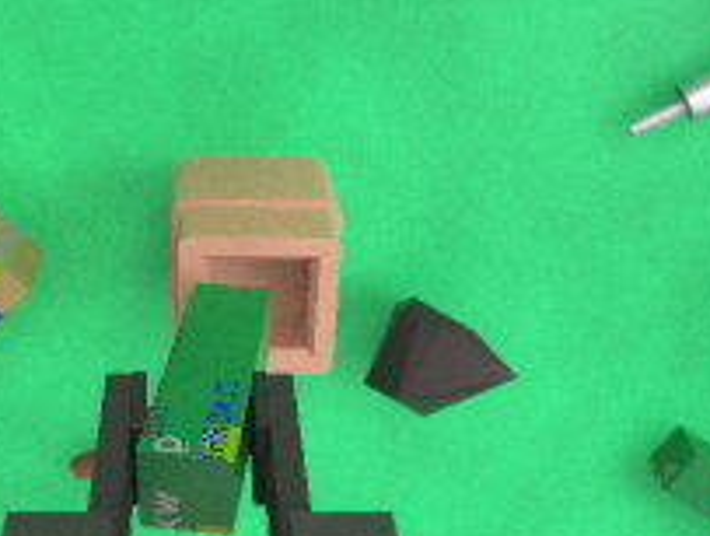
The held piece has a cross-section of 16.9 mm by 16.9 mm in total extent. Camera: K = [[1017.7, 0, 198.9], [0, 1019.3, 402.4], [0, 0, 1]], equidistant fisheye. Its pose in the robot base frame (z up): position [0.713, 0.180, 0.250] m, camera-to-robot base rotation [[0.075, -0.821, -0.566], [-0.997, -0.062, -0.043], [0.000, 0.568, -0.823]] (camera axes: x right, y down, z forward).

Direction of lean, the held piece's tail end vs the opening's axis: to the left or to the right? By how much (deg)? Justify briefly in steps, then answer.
Leading end at [232, 318]
50 mm back along its center line: [196, 454]
If it were straight, that would be at [239, 457]
The difference has a component of 43.3 px to the left
At about 5.53 px/mm, that's 43.3 / 5.53 = 7.8 mm
Its tail end leans asin(7.8 / 50) = 9° that way, so its leading end points to the right
Final answer: left, 9°
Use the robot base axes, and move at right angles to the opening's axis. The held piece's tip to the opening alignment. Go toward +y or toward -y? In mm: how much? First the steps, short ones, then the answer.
Move to the right ≈ 5.9 mm, along [0.17, -0.99, 0.00]
Move away from the viewer ≈ 3.1 mm, along [-0.99, -0.17, 0.00]
y: 5.9 × -0.99 + 3.1 × -0.17 = -6.4 mm
Final answer: -y, 6.4 mm
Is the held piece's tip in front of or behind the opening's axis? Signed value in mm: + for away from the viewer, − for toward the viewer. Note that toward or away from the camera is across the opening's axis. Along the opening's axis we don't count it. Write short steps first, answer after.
Leading end at [232, 318], opening at [258, 308]
Gap along the axis ≈ 9.1 mm
Pushed straight in, it lands at [231, 299]
Its miss has a component of 11.7 px toward the viewer
Scale that way ≈ 3.8 px/mm
Offset = 11.7 / 3.8 = 3.1 mm
Final answer: -3.1
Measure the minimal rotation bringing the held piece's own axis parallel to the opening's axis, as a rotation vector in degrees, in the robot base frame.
[9, 0, 0]
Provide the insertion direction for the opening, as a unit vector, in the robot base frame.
[0.00, 0.00, -1.00]
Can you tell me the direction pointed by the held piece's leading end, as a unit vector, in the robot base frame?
[0.01, -0.16, -0.99]
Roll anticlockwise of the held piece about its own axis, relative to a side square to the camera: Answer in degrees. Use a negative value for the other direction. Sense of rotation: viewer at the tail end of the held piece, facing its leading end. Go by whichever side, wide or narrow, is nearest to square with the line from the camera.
12
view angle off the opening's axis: 29°
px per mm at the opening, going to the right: 4.3
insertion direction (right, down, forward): [0.00, -0.57, 0.82]
